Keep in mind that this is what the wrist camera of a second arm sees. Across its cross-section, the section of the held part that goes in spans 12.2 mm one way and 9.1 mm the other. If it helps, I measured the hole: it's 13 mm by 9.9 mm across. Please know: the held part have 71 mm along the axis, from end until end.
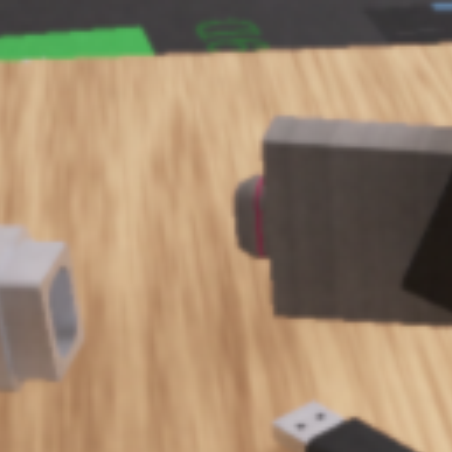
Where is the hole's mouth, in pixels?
(63, 312)

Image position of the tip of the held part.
(239, 215)

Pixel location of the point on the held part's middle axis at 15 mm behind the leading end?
(336, 221)

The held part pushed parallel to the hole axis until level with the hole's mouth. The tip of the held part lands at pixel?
(82, 205)

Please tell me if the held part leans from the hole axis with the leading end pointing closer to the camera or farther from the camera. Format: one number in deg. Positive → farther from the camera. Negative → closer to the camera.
0

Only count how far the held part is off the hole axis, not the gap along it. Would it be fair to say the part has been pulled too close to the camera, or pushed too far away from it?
pushed

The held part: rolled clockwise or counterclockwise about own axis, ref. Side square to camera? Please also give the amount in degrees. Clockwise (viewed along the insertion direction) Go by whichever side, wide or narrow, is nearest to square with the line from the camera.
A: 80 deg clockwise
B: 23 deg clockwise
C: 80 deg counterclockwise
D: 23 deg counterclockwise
D

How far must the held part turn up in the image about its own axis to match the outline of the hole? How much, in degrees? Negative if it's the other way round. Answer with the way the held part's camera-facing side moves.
-3
